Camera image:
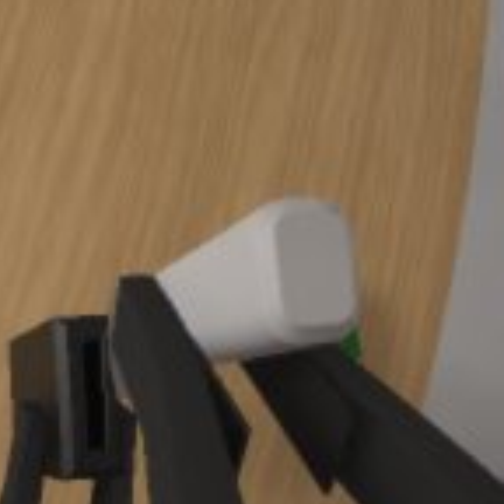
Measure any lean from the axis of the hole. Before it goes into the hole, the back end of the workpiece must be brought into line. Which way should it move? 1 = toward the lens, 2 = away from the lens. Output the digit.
2
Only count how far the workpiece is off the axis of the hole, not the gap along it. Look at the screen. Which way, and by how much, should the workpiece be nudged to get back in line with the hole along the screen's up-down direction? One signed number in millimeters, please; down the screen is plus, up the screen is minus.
+10 mm
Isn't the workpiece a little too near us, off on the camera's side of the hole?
No
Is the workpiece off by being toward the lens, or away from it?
Away from the lens, 2 mm.
